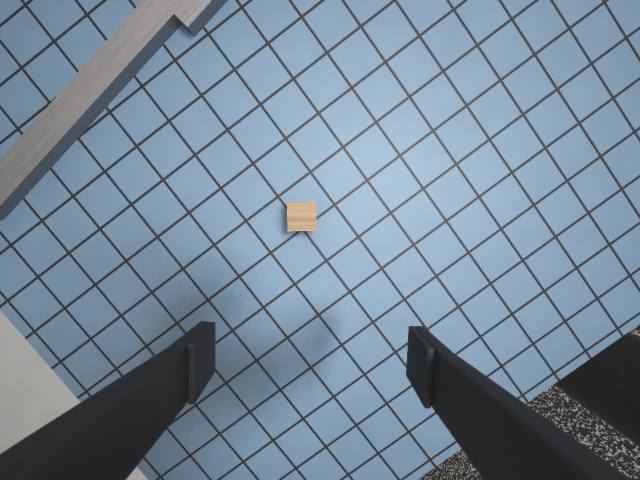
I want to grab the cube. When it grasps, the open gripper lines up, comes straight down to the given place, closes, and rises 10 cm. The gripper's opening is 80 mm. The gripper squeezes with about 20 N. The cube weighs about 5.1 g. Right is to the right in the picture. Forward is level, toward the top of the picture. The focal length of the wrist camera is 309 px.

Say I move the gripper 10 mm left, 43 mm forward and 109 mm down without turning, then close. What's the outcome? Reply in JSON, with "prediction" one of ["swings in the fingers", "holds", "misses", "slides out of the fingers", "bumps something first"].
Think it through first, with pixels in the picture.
Open fingertips: [247, 229] and [353, 231]
Their height above the table: 4 mm
Way in: clear.
The fingers overlap it by 16 mm from their tips.
Width at the pads: 20 mm
Once gripped, the pads press on it head-on.
Weight: about 5.1 g
Center of mass: [302, 216], 7 mm horizontally from the middle of where it's gripped
The pads can hold that.
Answer: {"prediction": "holds"}

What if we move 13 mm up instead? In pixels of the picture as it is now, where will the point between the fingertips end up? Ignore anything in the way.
[311, 363]

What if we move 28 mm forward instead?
[311, 282]

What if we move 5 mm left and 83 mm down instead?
[305, 295]

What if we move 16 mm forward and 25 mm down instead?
[312, 295]
